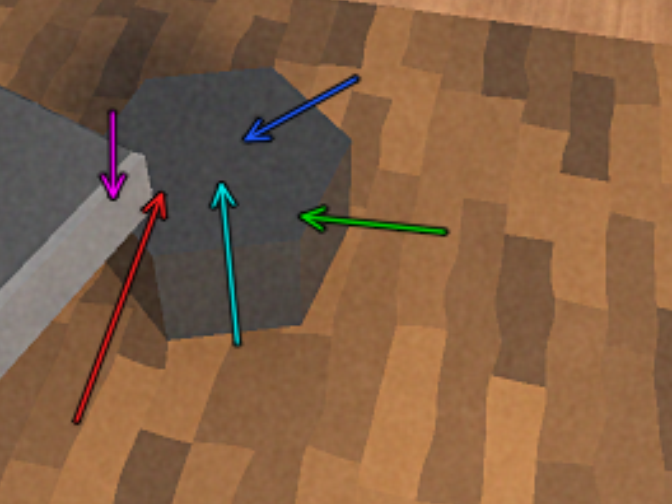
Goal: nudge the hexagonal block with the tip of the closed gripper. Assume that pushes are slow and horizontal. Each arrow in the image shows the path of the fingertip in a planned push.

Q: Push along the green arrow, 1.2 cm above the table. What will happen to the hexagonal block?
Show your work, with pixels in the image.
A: The push goes from [444, 232] to [303, 216].
In the image, it goes mostly left.
The center of mass is at [221, 198]. Projected to the push's height, it's at [222, 207].
The push's line passes through the center of mass.
Pushing left, through the center of mass, slides it with almost no turn.
Answer: It slides along with almost no turn.
